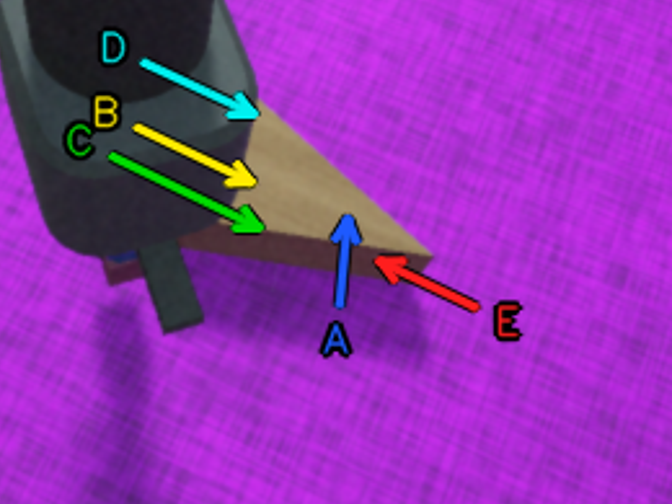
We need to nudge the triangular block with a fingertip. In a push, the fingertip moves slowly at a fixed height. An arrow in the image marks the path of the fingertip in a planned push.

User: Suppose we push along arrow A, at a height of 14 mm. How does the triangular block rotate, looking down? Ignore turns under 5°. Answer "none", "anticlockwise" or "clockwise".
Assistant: anticlockwise

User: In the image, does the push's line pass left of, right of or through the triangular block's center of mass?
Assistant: Right of it

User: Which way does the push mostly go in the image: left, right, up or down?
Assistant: up

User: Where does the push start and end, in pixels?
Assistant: From (339, 304) to (347, 219)
